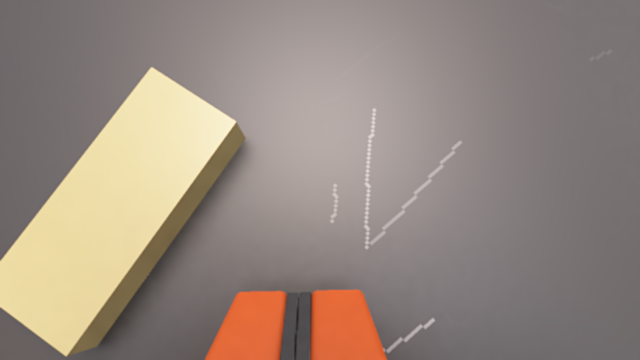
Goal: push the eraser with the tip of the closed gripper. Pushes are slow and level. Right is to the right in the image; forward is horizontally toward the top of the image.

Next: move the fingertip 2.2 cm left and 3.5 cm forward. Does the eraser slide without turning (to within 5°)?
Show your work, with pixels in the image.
The push goes from (300, 328) to (190, 143).
In the image, it goes mostly up.
The center of mass is at (124, 207).
The push's line passes right of the center of mass.
Pushing up, right of the center of mass, turns it counterclockwise.
Answer: No.
